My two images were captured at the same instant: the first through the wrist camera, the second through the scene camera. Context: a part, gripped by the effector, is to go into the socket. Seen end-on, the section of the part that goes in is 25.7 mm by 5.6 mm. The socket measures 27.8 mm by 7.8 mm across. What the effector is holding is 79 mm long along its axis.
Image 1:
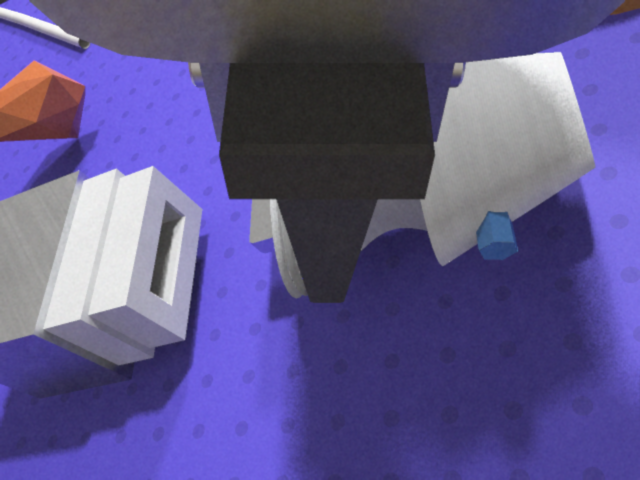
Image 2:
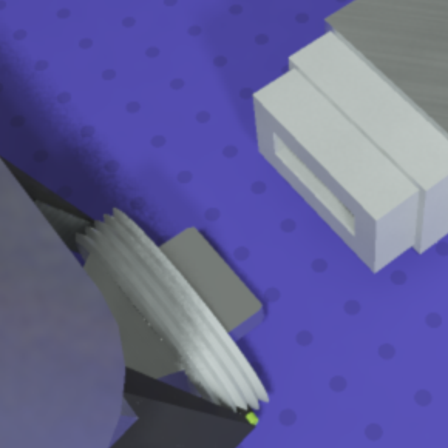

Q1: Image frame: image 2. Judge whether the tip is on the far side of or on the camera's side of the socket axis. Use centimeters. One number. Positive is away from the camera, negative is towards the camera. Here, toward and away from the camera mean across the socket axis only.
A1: -0.25
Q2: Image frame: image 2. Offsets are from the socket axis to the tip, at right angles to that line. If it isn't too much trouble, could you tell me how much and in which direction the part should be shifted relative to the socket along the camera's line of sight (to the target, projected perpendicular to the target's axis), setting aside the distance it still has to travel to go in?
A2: 2.5 mm away from the camera
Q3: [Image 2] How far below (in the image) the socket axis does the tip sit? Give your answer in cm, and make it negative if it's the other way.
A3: +0.52
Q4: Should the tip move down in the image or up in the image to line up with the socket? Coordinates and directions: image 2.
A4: up
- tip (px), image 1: (257, 207)
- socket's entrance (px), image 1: (168, 251)
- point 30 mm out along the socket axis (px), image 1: (263, 222)
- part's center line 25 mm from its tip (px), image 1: (345, 179)
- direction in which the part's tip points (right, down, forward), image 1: [-0.89, 0.25, 0.37]
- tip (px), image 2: (228, 271)
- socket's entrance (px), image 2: (313, 183)
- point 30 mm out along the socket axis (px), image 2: (203, 258)
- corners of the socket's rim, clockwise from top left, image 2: (274, 134), (353, 215), (353, 233), (276, 153)
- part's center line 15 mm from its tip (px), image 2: (170, 312)
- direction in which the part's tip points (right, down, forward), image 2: [0.78, -0.50, 0.38]
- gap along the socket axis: 2.76 cm
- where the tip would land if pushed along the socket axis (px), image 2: (329, 200)
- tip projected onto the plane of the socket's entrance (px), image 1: (171, 233)
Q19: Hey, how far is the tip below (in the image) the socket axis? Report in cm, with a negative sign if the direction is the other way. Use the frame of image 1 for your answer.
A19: -0.43
